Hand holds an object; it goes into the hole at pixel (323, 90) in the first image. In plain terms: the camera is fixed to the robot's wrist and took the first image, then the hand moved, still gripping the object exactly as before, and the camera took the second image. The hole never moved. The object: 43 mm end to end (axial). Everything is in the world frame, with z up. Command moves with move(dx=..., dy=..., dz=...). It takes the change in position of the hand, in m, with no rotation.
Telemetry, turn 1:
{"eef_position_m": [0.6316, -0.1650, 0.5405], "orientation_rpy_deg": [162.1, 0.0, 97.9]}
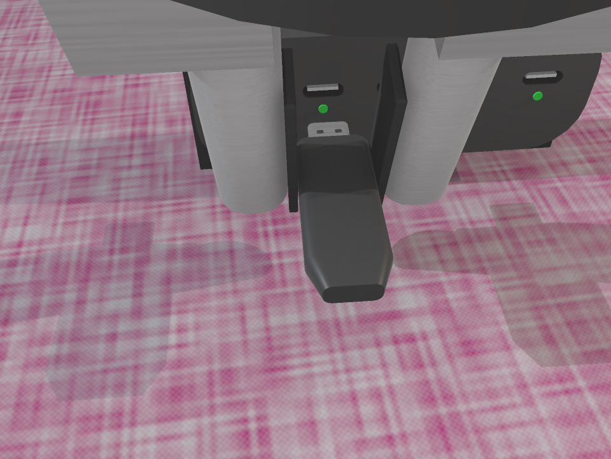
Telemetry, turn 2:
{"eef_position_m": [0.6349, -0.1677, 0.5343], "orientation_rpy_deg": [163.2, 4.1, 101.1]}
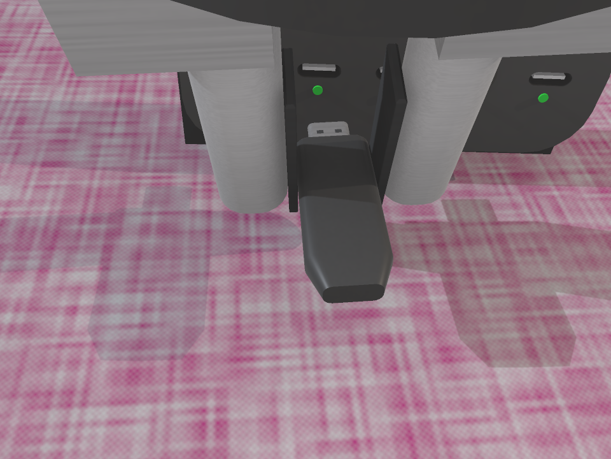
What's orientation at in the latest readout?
[163.2, 4.1, 101.1]
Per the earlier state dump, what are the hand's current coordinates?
[0.6349, -0.1677, 0.5343]
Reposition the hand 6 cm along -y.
move(dx=0.0000, dy=-0.0600, dz=0.0000)
